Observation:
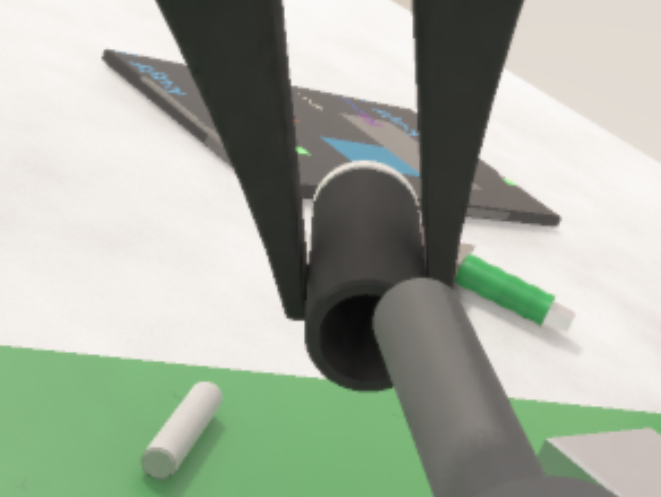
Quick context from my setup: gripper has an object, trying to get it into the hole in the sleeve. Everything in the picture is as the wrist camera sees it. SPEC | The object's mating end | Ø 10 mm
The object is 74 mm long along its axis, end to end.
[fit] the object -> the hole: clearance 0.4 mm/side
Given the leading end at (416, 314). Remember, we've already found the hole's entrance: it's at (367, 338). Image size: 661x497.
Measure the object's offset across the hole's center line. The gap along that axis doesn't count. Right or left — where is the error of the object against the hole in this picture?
Right
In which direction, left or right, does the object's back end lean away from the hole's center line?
Right
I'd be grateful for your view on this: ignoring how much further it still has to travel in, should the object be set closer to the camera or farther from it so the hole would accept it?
farther
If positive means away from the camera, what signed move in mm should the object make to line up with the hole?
+3 mm
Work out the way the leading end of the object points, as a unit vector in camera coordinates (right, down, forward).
[-0.26, -0.55, 0.80]
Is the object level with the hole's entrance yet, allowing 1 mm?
Yes
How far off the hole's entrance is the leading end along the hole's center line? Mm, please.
1 mm
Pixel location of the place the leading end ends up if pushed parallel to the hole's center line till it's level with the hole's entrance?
(416, 312)
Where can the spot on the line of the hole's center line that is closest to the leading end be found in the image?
(368, 341)
